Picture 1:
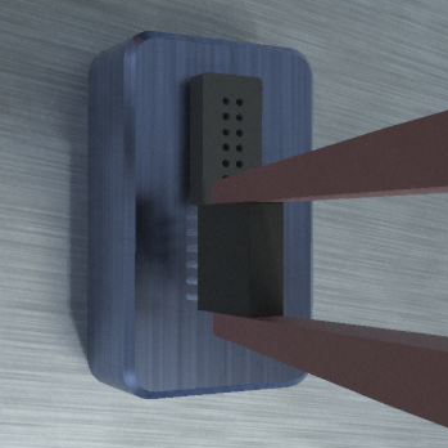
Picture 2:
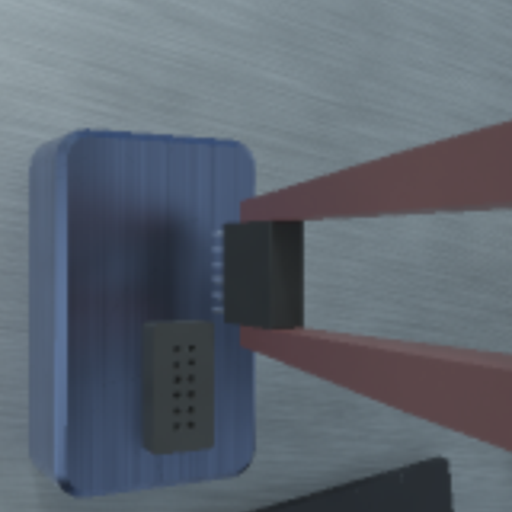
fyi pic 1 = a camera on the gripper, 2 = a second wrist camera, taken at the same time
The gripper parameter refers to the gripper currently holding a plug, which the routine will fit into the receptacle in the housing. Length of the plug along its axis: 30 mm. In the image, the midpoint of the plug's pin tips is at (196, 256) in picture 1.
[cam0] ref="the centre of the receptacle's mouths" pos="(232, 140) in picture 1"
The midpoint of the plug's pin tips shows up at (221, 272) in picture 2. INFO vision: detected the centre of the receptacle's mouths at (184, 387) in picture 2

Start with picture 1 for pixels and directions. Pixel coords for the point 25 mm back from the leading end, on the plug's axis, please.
(253, 258)
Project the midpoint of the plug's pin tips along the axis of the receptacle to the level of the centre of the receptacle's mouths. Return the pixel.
(195, 256)
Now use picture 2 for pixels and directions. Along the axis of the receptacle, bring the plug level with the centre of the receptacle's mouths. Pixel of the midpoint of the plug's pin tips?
(221, 272)
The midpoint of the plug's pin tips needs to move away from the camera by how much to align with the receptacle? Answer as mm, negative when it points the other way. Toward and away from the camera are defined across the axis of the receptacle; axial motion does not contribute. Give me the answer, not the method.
-4.1
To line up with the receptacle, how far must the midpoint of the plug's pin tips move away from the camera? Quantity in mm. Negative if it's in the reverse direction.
-4.1
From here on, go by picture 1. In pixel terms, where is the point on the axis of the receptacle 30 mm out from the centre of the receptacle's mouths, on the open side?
(307, 125)
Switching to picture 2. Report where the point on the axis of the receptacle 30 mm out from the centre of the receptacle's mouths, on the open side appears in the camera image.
(247, 407)
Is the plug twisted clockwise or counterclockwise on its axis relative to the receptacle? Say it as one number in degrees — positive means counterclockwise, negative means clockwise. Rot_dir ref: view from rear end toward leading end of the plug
0
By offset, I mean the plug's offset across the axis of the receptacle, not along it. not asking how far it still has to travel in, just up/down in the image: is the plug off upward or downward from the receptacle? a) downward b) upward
b
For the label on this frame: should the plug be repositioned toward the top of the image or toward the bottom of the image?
Bottom
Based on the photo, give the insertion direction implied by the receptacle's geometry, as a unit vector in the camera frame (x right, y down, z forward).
[-0.49, 0.00, 0.87]
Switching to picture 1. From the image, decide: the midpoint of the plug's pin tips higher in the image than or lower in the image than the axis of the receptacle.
lower
